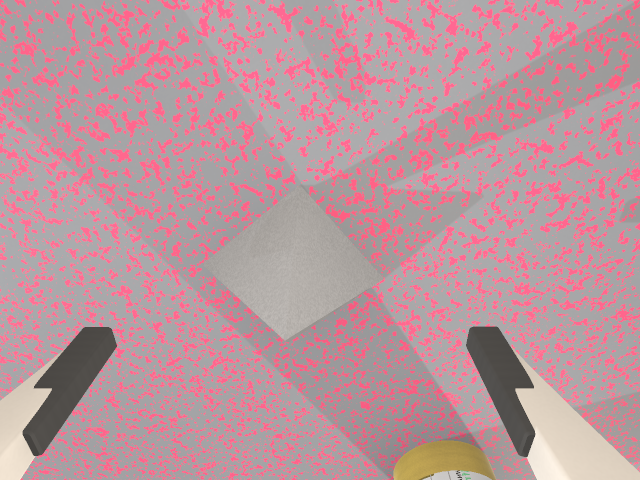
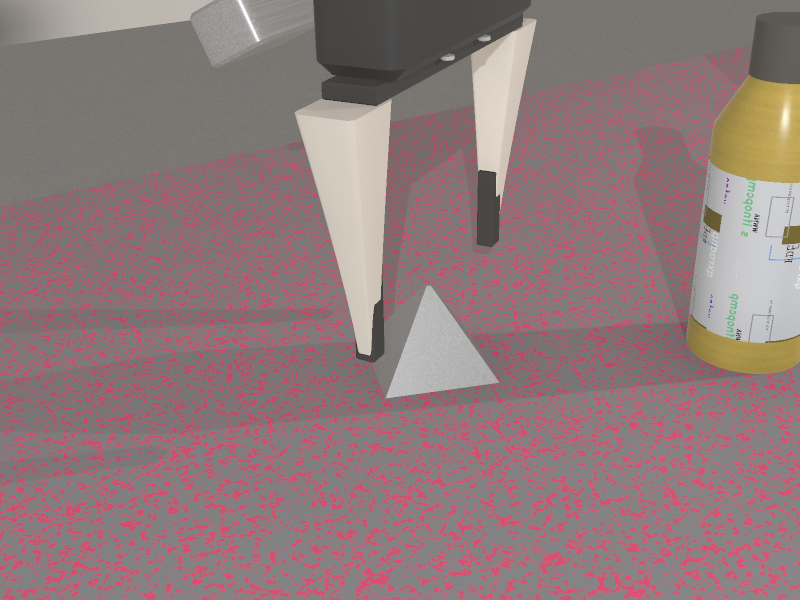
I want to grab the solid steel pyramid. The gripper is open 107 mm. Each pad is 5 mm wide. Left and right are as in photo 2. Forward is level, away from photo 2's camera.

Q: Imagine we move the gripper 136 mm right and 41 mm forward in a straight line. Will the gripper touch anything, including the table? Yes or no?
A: Yes
